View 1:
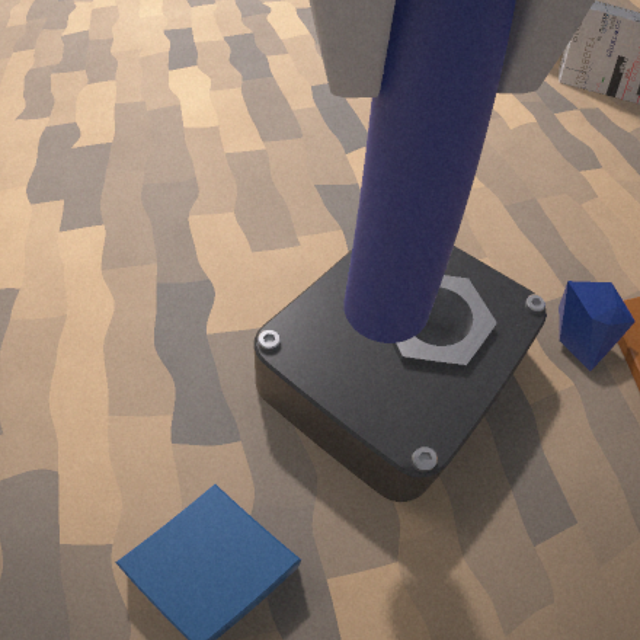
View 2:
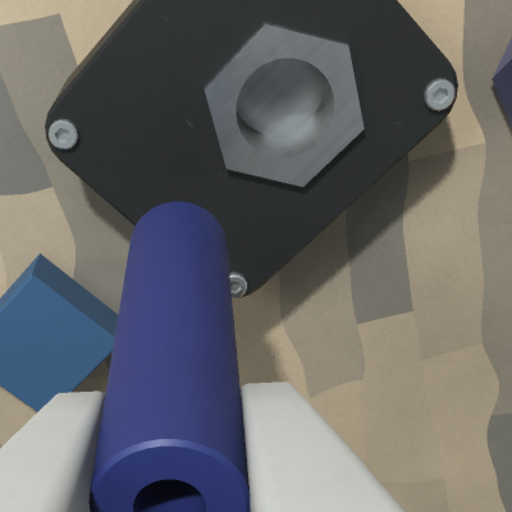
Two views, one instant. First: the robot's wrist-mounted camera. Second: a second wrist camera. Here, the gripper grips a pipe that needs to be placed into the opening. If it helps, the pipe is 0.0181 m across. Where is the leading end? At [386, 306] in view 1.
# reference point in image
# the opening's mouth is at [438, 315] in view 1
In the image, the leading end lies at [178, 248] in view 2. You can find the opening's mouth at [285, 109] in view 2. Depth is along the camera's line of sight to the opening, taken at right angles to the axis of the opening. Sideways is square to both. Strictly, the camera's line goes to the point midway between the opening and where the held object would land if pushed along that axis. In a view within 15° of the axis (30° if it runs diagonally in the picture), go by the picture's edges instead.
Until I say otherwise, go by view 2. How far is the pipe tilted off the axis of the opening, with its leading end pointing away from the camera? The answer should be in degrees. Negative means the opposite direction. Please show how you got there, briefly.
Leading end at [178, 248]
50 mm back along its center line: [173, 388]
If it were straight, that would be at [172, 391]
The difference has a component of 2.7 px nearer to the camera
At about 6.22 px/mm, that's 2.7 / 6.22 = 0.4 mm
Its tail end leans asin(0.4 / 50) = 0° that way
Answer: 0
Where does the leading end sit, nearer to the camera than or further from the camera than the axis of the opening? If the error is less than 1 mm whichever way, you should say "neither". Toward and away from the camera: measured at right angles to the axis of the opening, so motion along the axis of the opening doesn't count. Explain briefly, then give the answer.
View 2: leading end at [178, 248], opening at [285, 109]
View 1: leading end at [386, 306], opening at [438, 315]
Let g be the gap along the axis, d the offset away from view 2's camera, and s the offset to the right in view 2
s ≈ -24.0 mm
In view 2 it looks 15.7 mm out along the axis: 0.26 g + 0.94 d + 0.24 s = 15.7
In view 1 it looks -2.0 mm out along the axis: 0.61 g - 0.64 d + 0.47 s = -2.0
Solving: g = 30.4 mm, d = 14.4 mm
Answer: further
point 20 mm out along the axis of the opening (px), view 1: [455, 269]
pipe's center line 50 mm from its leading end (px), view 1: [432, 99]
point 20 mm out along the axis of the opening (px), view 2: [294, 137]
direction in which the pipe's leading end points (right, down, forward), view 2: [0.01, -0.52, 0.85]
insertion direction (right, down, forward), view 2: [0.02, -0.53, 0.85]
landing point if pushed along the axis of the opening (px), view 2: [180, 193]
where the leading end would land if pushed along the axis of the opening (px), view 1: [367, 376]
